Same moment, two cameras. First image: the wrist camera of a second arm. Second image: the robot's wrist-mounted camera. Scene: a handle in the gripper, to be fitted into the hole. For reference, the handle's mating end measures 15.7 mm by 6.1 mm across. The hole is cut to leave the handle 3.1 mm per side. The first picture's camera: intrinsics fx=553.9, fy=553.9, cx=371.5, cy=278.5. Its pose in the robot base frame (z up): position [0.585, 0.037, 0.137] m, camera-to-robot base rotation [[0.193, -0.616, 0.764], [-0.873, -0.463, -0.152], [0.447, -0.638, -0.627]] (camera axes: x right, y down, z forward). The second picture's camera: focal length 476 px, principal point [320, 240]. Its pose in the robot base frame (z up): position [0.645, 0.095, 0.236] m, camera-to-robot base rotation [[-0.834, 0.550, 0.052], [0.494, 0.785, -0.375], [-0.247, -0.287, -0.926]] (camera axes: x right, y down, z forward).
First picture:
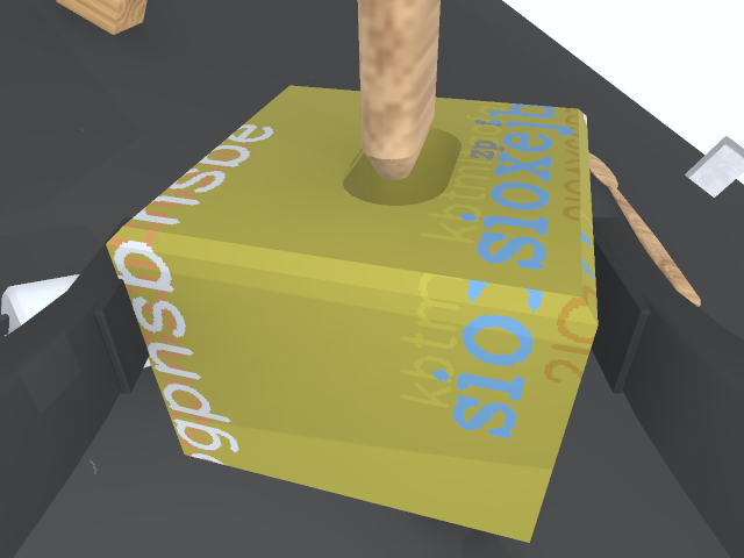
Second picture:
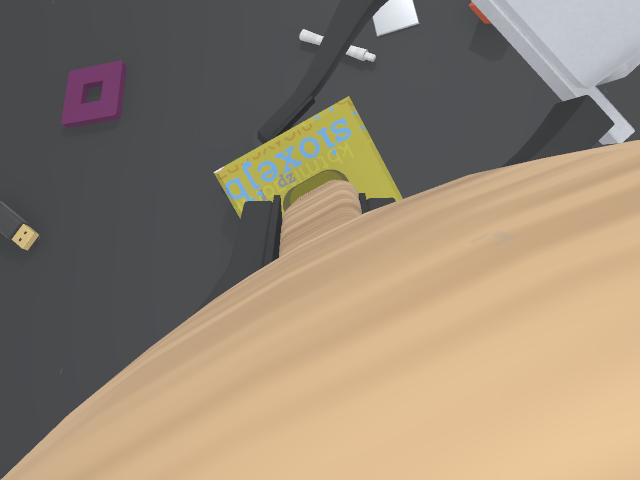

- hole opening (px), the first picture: [404, 160]
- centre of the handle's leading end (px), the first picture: [399, 162]
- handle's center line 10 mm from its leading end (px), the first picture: [401, 78]
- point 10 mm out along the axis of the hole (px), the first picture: [406, 77]
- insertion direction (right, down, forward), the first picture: [0.02, 0.79, 0.61]
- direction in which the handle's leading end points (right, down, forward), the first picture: [0.02, 0.79, 0.61]
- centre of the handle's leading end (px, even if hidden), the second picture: [319, 197]
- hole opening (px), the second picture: [316, 197]
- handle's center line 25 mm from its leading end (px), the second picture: [319, 201]
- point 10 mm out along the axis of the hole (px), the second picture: [316, 198]
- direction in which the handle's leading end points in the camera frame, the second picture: [0.00, -0.13, 0.99]
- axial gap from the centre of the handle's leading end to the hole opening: 0.0002 m
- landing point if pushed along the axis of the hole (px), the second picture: [319, 197]
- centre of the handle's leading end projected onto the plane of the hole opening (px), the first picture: [399, 163]
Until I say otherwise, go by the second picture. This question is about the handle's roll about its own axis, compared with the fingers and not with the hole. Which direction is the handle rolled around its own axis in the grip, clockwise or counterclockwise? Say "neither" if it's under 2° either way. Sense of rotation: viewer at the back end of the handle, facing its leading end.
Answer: counterclockwise
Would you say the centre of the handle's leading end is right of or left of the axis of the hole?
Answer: right
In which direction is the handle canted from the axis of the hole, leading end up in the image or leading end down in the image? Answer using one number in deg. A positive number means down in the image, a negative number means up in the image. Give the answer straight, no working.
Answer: 0
